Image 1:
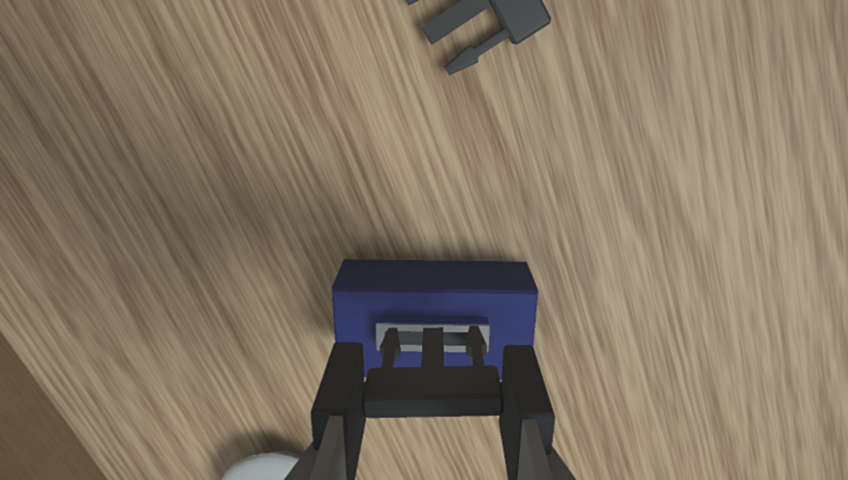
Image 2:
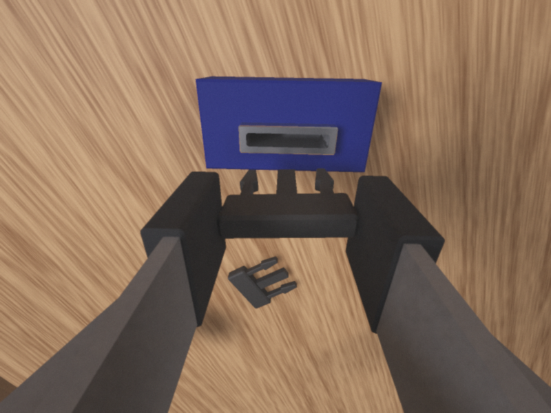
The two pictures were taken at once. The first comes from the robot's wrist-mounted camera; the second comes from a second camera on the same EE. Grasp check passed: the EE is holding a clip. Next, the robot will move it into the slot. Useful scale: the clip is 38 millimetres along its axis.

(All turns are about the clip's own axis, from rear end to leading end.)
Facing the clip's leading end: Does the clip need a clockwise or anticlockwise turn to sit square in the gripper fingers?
Anticlockwise

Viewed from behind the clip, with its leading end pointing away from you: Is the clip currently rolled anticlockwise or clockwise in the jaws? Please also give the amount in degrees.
3° anticlockwise

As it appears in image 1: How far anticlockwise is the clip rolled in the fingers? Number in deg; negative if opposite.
3

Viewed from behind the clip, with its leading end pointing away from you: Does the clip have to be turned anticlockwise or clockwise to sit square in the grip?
Clockwise
